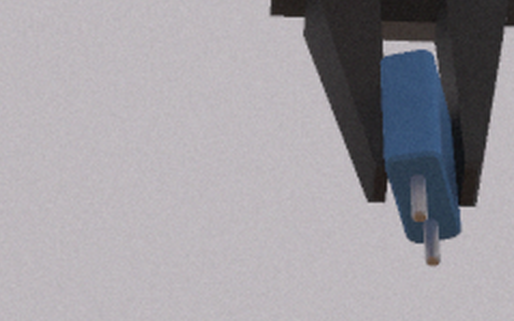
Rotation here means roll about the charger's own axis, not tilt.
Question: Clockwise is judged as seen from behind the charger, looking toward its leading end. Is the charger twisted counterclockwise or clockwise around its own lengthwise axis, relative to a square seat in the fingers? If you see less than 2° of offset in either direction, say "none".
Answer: clockwise
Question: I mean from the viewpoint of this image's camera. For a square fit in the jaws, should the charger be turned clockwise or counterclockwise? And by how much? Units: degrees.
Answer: 16.9° clockwise
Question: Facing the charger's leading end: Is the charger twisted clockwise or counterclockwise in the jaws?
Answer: counterclockwise
